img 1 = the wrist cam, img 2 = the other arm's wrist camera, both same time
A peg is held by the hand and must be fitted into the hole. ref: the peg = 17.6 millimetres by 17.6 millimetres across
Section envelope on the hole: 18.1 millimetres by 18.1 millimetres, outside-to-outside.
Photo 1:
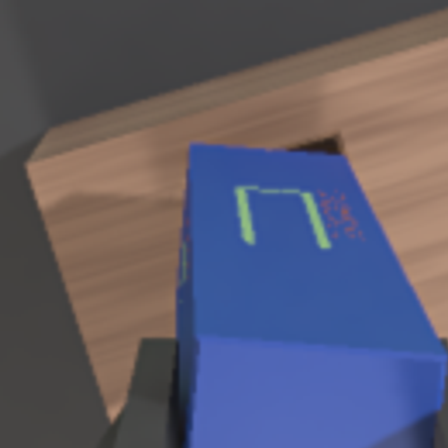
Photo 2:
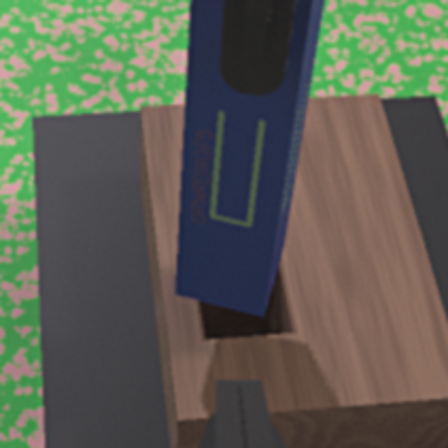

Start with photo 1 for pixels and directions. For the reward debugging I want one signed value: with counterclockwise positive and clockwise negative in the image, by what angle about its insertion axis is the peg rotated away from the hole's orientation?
-22°

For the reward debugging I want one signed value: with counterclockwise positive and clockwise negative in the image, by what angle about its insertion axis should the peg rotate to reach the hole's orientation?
22°

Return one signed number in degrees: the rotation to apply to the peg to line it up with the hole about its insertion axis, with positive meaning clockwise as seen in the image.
-22

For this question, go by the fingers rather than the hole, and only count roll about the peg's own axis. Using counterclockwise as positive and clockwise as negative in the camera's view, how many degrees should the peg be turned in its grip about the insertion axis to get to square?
+5°

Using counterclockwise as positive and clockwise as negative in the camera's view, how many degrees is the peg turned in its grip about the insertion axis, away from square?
-5°

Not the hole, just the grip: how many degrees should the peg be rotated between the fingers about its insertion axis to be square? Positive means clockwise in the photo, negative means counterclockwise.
-5°

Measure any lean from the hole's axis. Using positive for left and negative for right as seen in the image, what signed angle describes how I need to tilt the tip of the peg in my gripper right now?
-2°

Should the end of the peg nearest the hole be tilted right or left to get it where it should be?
right

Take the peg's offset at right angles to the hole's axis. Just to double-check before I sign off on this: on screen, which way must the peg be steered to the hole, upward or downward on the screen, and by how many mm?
Downward, 3.0 mm

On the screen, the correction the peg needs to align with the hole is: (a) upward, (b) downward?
(b) downward

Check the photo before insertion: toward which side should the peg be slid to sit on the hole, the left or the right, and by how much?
The right, 3.0 mm

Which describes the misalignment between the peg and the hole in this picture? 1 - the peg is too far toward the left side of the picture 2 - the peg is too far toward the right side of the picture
1

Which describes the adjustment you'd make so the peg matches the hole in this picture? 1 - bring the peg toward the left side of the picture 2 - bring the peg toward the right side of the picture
2
